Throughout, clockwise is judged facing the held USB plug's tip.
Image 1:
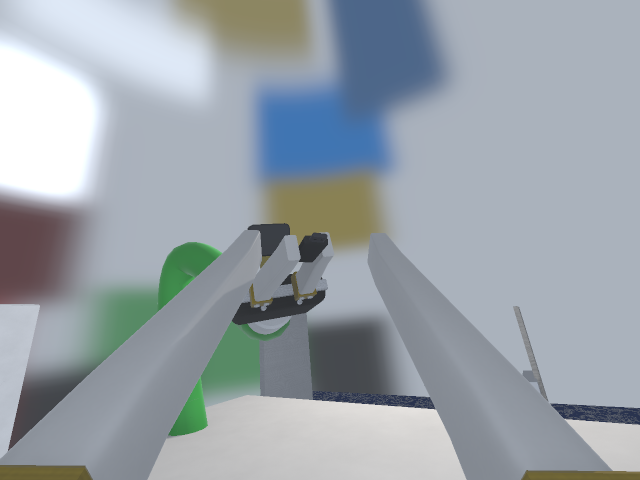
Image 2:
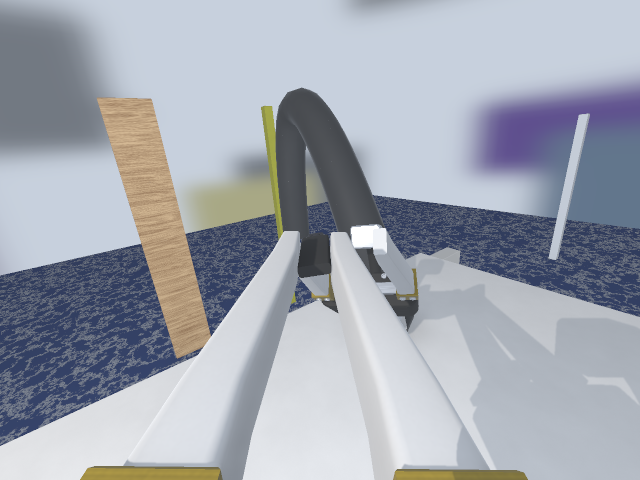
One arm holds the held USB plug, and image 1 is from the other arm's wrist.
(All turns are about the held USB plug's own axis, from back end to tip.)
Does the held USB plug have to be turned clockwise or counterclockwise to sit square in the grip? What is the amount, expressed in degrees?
Counterclockwise, 11°
